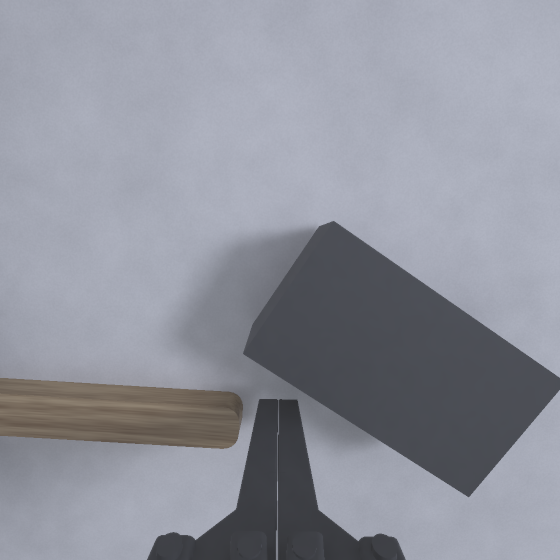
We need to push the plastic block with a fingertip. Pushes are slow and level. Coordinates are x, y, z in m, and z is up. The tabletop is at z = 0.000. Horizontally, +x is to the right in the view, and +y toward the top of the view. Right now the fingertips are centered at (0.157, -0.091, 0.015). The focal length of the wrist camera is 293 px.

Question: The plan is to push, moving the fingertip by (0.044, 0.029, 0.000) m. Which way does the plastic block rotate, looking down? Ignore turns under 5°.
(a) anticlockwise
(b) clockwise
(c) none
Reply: c

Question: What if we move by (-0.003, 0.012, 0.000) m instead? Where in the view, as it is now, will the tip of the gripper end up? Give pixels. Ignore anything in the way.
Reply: (270, 387)

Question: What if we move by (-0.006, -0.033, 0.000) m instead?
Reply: (263, 494)

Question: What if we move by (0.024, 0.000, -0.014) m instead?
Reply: (334, 397)
